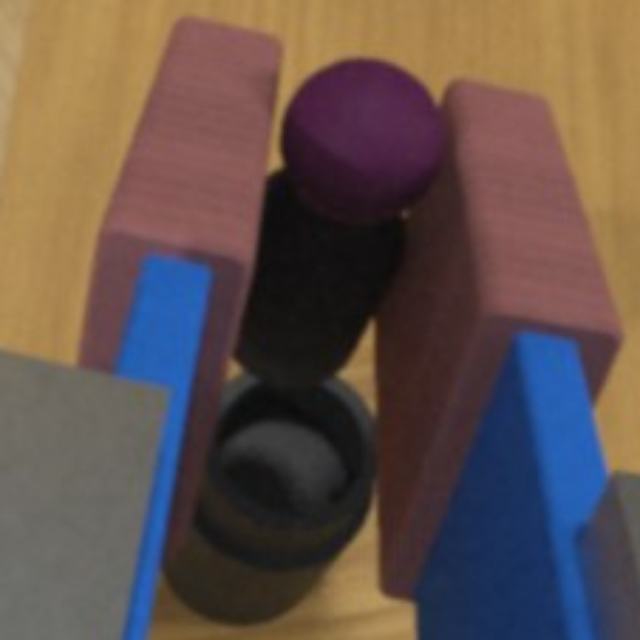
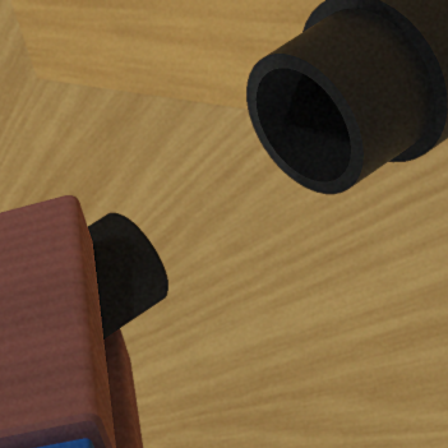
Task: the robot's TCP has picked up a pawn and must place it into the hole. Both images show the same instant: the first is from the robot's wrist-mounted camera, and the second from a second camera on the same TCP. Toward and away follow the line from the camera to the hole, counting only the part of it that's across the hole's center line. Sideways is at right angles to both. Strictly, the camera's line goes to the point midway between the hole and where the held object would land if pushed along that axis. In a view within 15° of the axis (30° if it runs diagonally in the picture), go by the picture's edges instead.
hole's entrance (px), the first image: (291, 444)
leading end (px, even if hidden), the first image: (288, 324)
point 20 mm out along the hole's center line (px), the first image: (322, 383)
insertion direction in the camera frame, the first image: [-0.20, 0.58, 0.79]
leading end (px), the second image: (138, 254)
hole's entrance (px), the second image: (301, 126)
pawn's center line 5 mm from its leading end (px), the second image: (108, 273)
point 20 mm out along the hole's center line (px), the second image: (186, 203)
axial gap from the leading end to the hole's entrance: 27.5 mm
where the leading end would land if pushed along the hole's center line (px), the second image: (291, 151)
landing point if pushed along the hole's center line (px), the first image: (252, 417)
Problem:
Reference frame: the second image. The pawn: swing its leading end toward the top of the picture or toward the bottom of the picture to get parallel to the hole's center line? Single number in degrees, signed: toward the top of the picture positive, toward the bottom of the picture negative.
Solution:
1
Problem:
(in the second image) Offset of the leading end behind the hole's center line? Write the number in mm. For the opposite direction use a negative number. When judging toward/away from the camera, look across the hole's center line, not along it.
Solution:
5.1
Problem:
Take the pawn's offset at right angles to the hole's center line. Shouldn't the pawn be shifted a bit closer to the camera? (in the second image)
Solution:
Yes
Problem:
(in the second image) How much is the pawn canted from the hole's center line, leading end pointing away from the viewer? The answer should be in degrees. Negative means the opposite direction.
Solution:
0
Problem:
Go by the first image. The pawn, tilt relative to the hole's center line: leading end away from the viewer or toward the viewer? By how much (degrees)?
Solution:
1 deg toward
